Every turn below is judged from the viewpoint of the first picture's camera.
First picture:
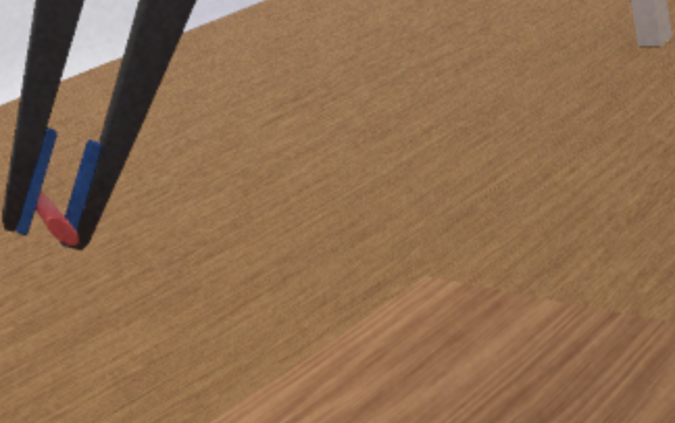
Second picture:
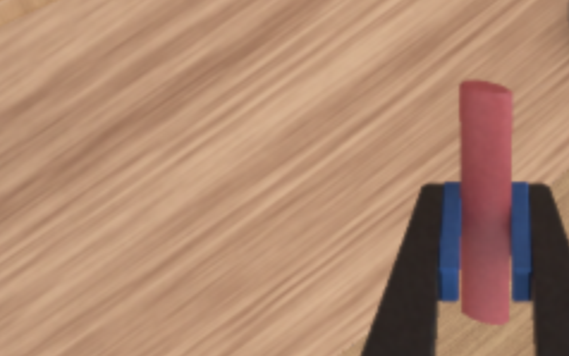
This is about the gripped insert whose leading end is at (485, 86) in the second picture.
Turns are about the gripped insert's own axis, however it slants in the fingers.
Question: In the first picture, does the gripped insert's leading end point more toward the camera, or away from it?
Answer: Toward

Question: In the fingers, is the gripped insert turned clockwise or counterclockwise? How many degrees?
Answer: Clockwise, 25°

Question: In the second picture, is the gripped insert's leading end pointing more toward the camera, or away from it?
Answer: Toward
